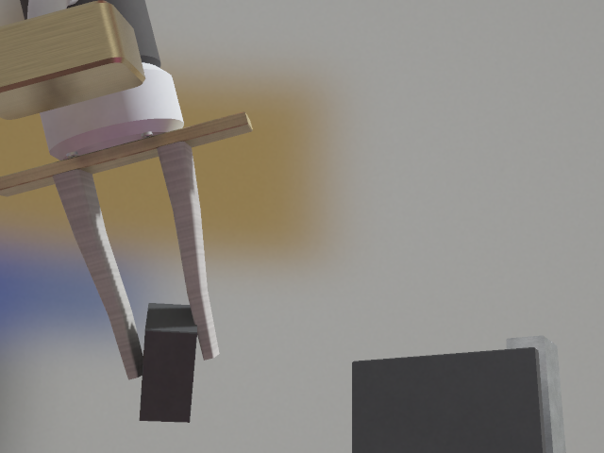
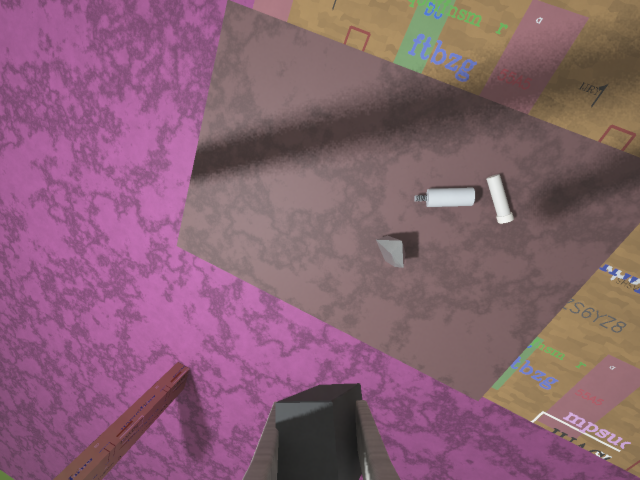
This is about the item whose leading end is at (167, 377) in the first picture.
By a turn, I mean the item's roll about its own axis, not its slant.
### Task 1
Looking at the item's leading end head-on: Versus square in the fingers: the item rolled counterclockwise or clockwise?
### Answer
clockwise

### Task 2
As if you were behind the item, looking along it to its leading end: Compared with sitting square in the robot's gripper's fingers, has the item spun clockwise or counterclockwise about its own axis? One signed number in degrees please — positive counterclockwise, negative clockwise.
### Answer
21.1

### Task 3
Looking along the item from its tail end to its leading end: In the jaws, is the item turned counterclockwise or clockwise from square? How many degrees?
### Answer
counterclockwise, 21.1°

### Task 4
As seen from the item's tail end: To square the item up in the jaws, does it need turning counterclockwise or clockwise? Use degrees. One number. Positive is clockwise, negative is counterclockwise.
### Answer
21.1
